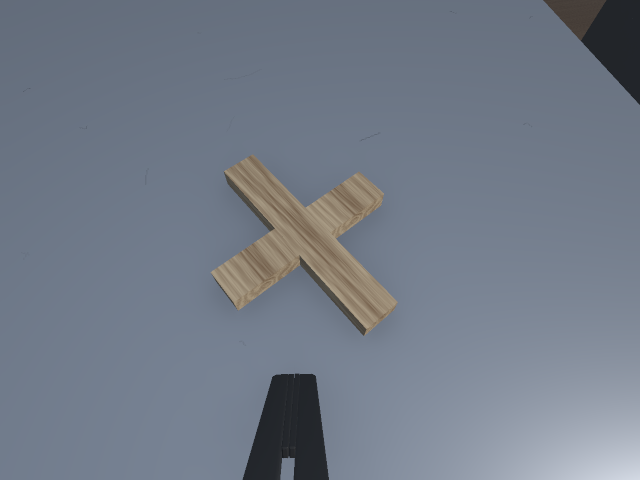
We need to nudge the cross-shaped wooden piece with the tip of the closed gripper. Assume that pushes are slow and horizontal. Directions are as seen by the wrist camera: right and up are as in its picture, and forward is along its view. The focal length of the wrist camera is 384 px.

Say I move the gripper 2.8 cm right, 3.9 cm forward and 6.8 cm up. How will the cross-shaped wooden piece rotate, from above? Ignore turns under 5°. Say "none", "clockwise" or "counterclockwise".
counterclockwise
